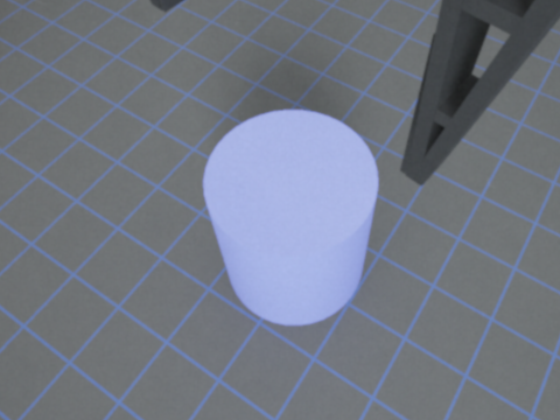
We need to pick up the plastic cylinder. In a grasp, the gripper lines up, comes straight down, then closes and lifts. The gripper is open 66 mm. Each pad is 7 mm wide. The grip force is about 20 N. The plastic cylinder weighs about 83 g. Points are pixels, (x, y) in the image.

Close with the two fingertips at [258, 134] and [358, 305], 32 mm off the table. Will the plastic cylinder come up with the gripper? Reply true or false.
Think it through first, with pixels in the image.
Way in: clear.
The fingers overlap it by 20 mm from their tips.
Width at the pads: 46 mm
Once gripped, the pads press on it head-on.
Weight: about 83 g
Center of mass: [293, 222], 3 mm horizontally from the middle of where it's gripped
The pads can hold that.
Answer: true
